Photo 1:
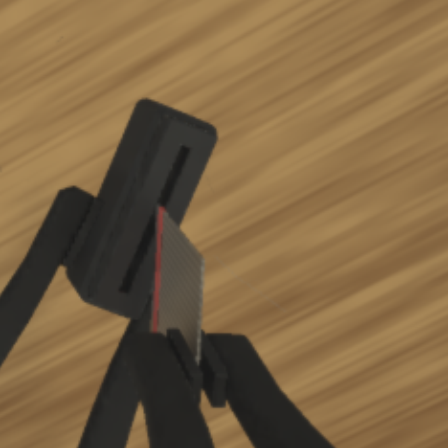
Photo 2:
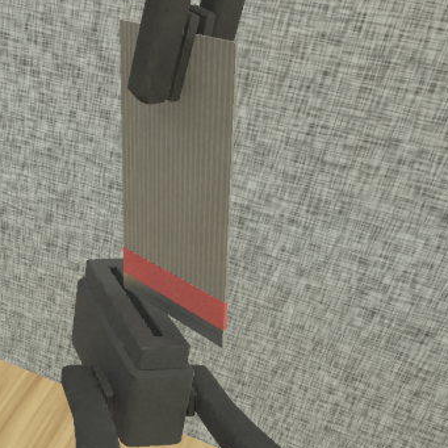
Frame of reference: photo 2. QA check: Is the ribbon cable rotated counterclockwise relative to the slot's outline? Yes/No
Yes
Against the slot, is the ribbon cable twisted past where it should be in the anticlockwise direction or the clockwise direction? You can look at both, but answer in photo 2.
anticlockwise
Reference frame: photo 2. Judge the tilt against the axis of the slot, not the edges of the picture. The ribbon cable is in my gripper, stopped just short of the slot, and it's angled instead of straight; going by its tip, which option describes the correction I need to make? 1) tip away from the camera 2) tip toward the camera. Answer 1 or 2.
2
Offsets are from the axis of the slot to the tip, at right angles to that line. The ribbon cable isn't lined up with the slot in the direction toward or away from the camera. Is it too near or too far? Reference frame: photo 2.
Too near
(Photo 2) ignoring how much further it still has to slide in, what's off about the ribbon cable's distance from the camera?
it's too close
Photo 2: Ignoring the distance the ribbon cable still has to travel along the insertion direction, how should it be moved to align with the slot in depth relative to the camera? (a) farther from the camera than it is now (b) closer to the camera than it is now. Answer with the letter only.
a
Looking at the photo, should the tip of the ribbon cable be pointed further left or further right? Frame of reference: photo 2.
It should be pointed further left.
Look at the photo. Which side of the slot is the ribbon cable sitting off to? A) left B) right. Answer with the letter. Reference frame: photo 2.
B
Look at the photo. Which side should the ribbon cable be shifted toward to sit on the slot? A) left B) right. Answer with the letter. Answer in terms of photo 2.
A
